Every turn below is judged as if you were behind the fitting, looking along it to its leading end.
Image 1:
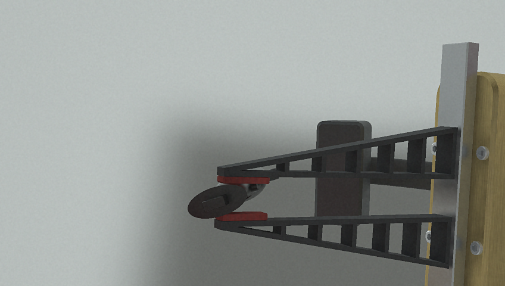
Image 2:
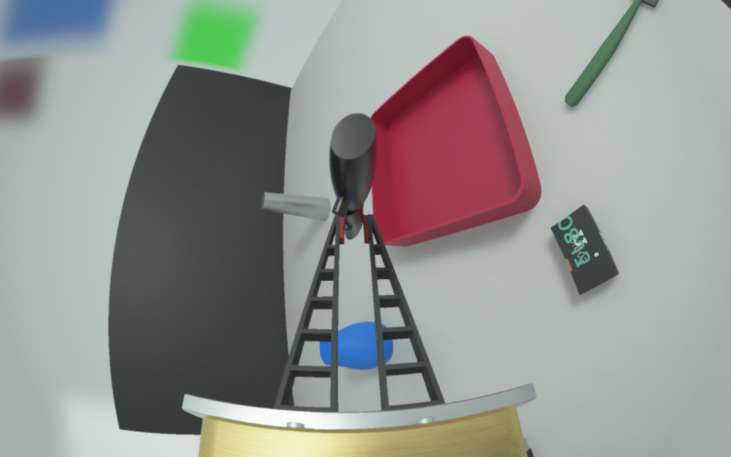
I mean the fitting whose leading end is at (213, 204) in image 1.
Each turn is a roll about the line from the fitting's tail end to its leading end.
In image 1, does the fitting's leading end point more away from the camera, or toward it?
Toward
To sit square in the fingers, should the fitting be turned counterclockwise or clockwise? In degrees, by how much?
Counterclockwise, 21 degrees
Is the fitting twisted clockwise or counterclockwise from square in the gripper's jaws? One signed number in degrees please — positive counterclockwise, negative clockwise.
-21
